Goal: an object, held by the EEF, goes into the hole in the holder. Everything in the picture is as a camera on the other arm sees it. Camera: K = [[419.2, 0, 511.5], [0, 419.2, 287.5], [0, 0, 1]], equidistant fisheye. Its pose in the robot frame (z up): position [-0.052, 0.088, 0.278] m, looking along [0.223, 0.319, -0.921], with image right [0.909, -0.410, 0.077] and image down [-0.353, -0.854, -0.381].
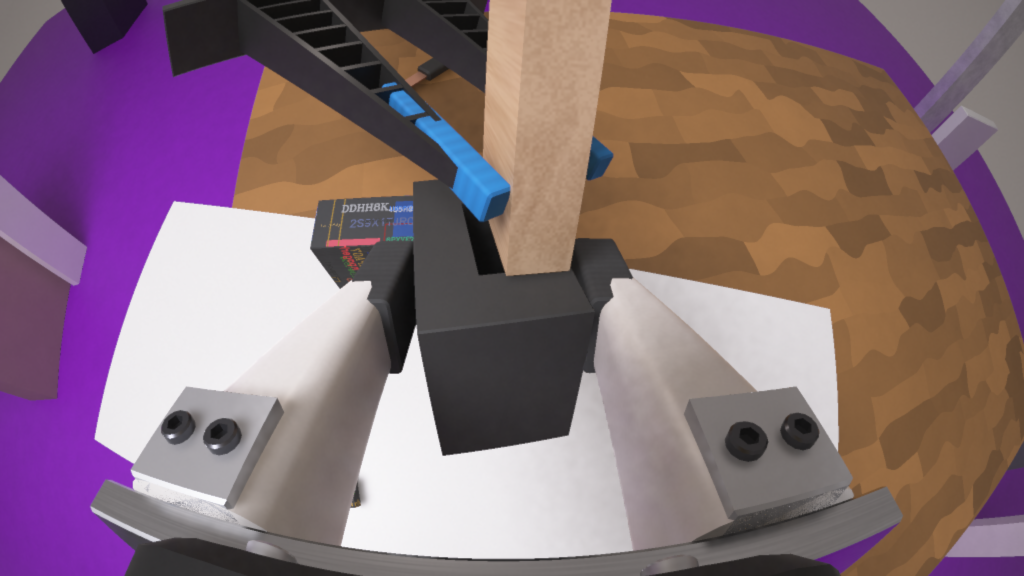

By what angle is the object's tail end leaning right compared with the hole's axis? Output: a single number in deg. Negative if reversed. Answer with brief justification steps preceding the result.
Tip at [520, 234]
30 mm back along its center line: [531, 106]
If it were straight, that would be at [524, 104]
The difference has a component of 6.7 px right
At about 5.11 px/mm, that's 6.7 / 5.11 = 1.3 mm
Its tail end leans asin(1.3 / 30) = 2° that way, so its tip points left
So: +2
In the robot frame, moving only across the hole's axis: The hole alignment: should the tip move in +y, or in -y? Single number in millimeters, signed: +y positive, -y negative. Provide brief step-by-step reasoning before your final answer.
Move right ≈ -5.0 mm, along [0.90, -0.42, 0.06]
Move away from the camera ≈ 2.7 mm, along [0.40, 0.77, -0.49]
y: -5.0 × -0.42 + 2.7 × 0.77 = 4.2 mm
So: +4.2
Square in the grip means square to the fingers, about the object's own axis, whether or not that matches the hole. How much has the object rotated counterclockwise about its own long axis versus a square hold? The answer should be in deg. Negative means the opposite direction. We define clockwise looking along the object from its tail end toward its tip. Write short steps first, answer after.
Across its tip, its midline runs from [496, 235] to [543, 232]
Square in the fingers, that would run from [502, 242] to [537, 226]
So it's rolled about 31° clockwise
So: -31
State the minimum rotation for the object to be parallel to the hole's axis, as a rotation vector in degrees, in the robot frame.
[-3, -1, 1]
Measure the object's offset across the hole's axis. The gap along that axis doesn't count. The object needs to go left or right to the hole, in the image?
Left
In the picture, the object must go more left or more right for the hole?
More left
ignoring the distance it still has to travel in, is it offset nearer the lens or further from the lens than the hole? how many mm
nearer the lens, 2.7 mm
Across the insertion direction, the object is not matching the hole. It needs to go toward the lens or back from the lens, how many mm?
Back from the lens, 2.7 mm.
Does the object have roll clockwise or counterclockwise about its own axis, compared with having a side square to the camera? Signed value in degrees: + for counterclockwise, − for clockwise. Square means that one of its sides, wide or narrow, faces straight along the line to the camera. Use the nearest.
+16
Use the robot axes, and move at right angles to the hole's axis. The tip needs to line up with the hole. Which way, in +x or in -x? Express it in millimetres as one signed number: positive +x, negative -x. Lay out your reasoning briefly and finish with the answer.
Move right ≈ -5.0 mm, along [0.90, -0.42, 0.06]
Move away from the camera ≈ 2.7 mm, along [0.40, 0.77, -0.49]
x: -5.0 × 0.9 + 2.7 × 0.4 = -3.4 mm
So: -3.4
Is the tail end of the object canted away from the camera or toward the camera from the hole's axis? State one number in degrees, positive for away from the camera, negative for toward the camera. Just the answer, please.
-2
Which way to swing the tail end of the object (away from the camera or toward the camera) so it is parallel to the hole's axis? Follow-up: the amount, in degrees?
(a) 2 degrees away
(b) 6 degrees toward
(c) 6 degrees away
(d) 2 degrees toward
a
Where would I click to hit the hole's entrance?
[498, 231]
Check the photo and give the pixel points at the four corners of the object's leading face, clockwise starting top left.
[485, 204], [528, 202], [562, 271], [510, 276]
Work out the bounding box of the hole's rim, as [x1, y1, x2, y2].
[461, 199, 547, 275]
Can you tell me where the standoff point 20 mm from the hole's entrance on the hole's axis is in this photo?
[499, 151]
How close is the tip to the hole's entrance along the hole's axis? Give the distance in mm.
1.0 mm
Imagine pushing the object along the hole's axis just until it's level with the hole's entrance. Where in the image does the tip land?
[520, 237]
